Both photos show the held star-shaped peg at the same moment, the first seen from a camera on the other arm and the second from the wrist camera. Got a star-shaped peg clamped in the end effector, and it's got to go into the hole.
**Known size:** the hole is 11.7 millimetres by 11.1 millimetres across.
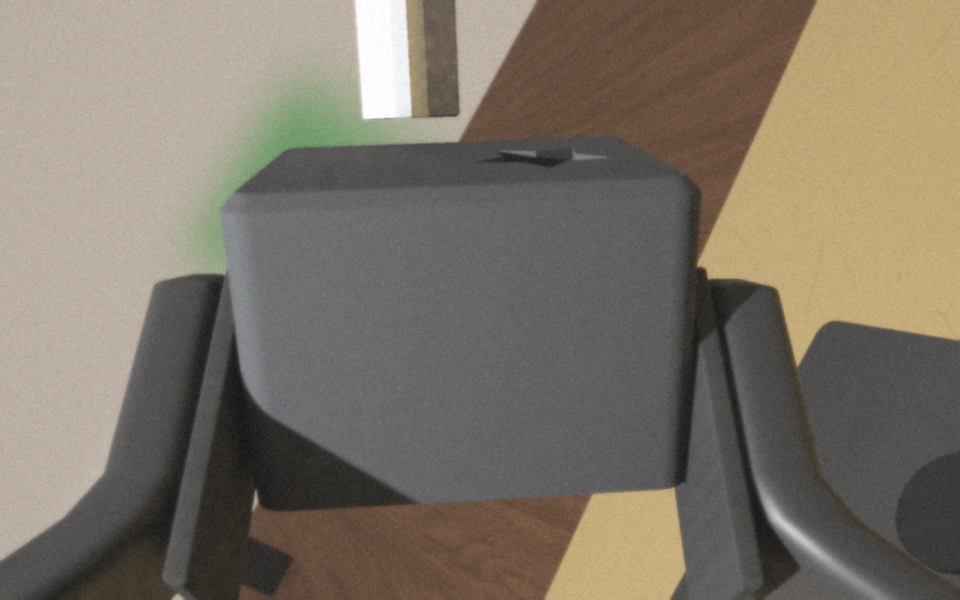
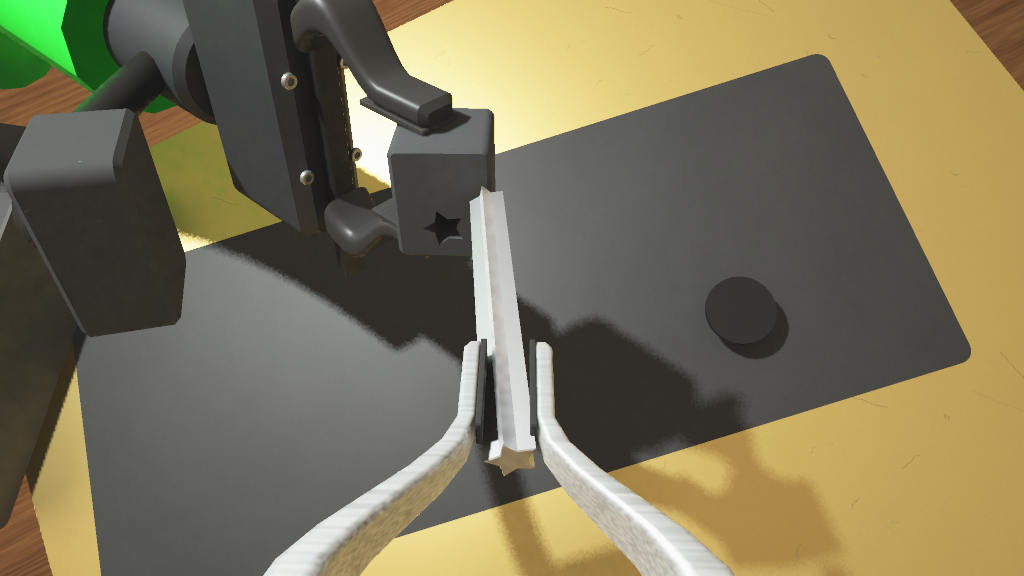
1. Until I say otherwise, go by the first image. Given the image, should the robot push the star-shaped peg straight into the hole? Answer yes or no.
No. Tilt the star-shaped peg's back end 5° to the near side, pivoting on its tip. Shift the star-shaped peg 0.0117 m right and 0.0120 m to the near side. Then push it straight in.
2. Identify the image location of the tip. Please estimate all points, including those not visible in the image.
[412, 118]
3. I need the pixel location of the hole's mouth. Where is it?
[540, 156]
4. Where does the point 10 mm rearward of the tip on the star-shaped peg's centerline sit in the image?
[407, 12]
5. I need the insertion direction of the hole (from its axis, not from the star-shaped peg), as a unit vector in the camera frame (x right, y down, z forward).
[0.03, 0.95, 0.31]
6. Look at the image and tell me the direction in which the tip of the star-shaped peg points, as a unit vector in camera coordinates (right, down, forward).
[0.04, 0.97, 0.22]
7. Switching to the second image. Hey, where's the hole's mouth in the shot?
[444, 228]
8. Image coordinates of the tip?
[487, 200]
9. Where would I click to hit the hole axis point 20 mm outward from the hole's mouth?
[437, 273]
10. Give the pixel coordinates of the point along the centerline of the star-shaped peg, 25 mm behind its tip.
[493, 256]
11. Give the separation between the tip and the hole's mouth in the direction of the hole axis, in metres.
0.0024
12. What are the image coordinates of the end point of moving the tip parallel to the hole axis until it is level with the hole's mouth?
[488, 195]
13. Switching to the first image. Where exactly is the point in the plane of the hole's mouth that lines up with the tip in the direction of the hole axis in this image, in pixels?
[414, 143]
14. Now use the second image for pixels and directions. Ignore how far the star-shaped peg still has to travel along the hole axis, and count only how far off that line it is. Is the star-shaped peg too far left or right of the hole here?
right
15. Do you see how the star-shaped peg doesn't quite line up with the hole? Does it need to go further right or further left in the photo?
It needs to go further left.
